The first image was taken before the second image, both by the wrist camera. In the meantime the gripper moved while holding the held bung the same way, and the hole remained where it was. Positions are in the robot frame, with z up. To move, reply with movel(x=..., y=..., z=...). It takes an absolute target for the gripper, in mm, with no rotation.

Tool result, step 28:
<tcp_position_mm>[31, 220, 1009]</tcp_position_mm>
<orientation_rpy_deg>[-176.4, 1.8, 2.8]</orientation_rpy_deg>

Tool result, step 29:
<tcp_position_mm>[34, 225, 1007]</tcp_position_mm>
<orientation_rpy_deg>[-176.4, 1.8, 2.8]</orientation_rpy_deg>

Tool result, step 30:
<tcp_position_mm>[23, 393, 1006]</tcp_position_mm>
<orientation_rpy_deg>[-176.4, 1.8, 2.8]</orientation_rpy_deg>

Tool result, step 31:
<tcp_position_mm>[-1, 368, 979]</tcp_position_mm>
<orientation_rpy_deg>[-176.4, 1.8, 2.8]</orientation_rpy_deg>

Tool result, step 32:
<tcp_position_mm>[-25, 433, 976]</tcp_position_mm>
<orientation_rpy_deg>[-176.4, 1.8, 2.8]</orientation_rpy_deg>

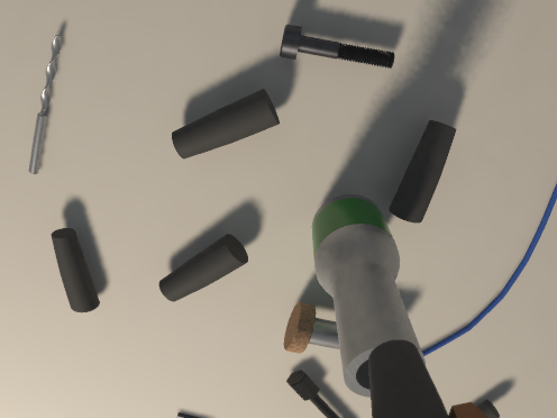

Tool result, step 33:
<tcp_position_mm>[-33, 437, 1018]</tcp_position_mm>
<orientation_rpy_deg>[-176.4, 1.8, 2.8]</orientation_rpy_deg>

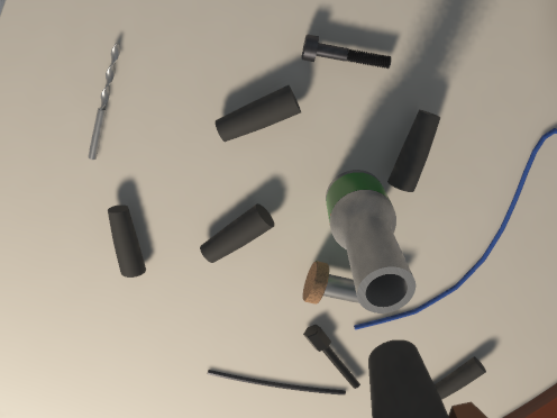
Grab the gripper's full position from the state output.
[-33, 437, 1018]
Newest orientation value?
[-176.4, 1.8, 2.8]
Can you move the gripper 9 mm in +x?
movel(x=-24, y=437, z=1018)
